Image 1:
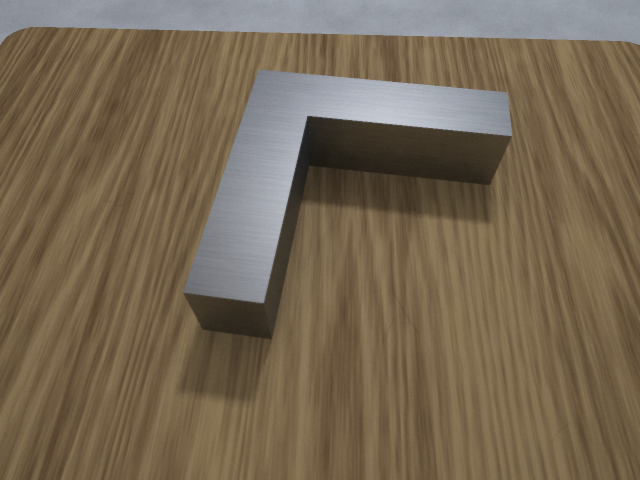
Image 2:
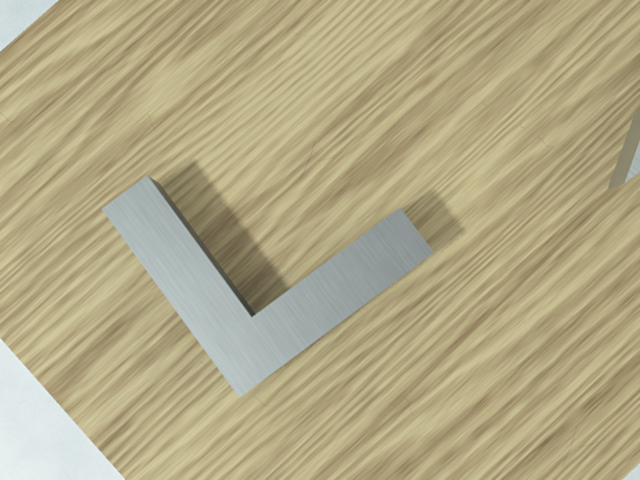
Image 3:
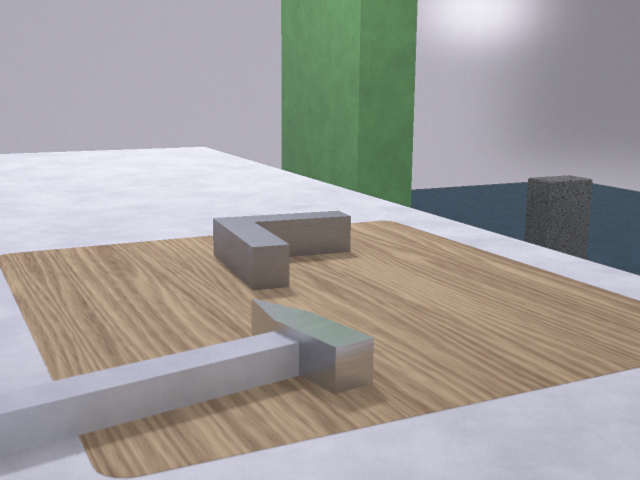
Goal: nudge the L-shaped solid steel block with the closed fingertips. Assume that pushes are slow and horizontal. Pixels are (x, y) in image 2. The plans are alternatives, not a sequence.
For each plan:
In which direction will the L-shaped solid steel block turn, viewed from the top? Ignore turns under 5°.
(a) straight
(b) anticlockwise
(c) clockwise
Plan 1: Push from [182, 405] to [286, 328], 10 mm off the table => b
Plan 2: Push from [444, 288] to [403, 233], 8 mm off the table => b
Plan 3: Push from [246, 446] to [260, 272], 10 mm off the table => c
